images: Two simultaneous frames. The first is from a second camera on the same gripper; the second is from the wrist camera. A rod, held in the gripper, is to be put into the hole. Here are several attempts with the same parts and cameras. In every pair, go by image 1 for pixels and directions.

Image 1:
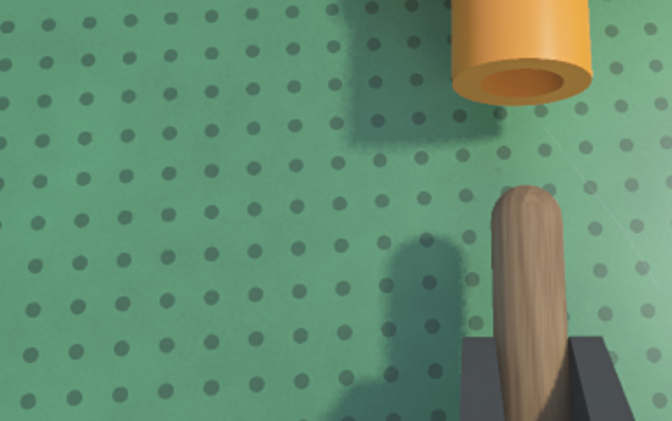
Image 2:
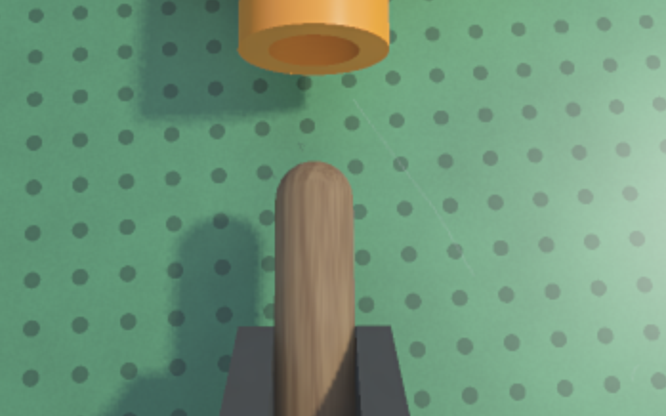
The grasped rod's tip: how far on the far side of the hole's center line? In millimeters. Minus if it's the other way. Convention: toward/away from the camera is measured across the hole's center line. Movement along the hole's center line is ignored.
0.0

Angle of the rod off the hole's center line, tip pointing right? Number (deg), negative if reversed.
0

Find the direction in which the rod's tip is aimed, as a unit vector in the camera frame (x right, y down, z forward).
[-0.01, -0.96, 0.27]

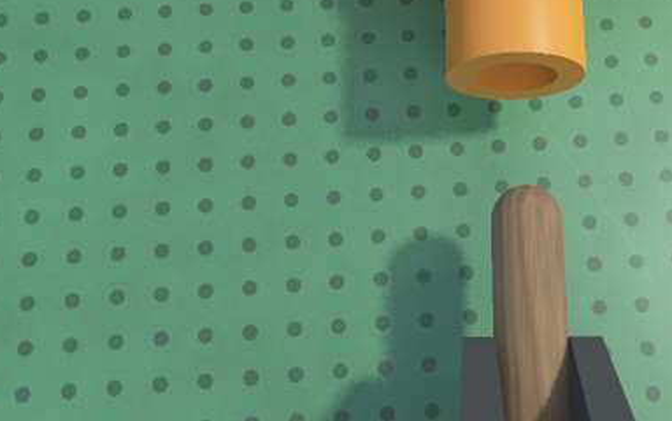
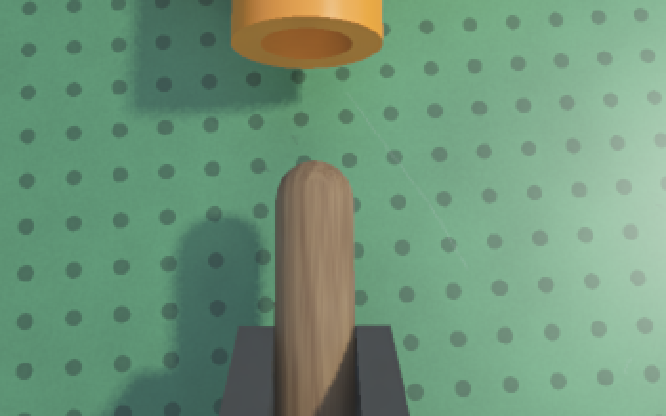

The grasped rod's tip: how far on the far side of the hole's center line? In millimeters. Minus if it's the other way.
0.3

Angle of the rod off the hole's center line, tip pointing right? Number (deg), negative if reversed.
0

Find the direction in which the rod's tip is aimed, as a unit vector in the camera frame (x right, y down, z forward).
[-0.01, -0.97, 0.26]

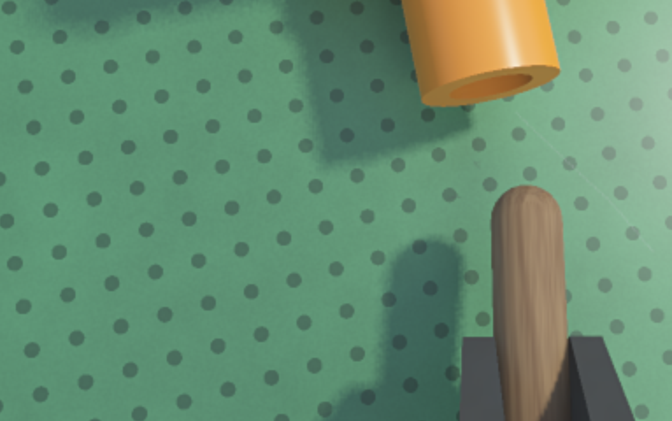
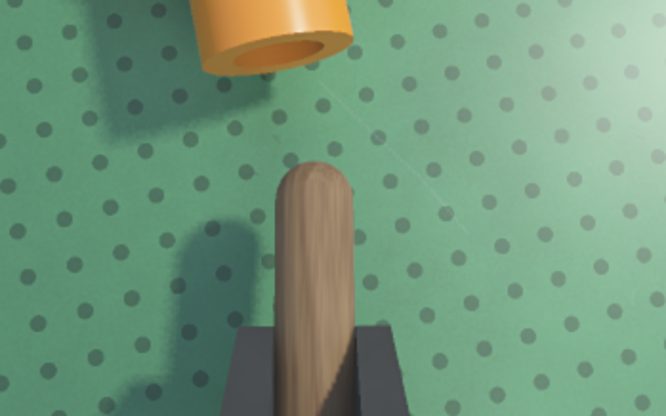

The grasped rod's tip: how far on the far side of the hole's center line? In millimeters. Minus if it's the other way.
0.4

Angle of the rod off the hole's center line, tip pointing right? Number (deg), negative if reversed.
10

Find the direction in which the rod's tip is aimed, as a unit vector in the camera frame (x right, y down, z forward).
[-0.01, -0.96, 0.27]

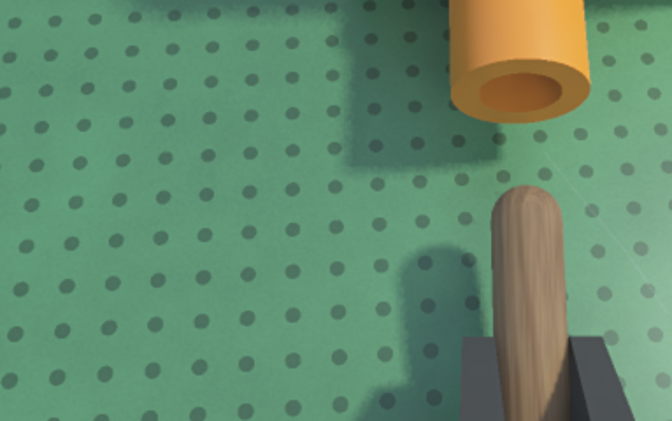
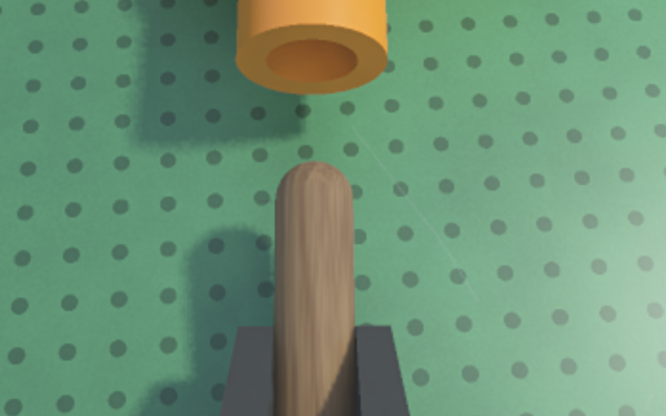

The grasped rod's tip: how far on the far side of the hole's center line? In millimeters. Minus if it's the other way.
2.7

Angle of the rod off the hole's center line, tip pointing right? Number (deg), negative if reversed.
1

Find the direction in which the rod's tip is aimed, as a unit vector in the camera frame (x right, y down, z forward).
[-0.01, -0.96, 0.27]
